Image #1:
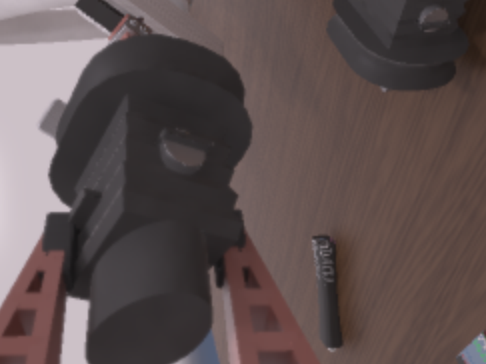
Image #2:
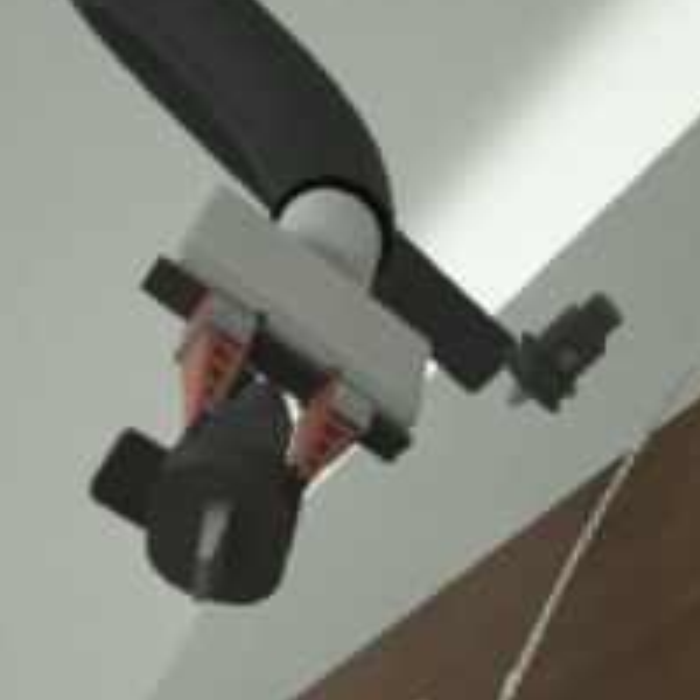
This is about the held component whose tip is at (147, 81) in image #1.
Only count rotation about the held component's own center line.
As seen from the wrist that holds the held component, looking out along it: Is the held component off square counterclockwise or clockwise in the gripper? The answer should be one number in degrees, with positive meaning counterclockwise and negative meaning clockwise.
-25

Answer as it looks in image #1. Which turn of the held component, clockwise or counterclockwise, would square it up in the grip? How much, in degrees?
Counterclockwise, 25°
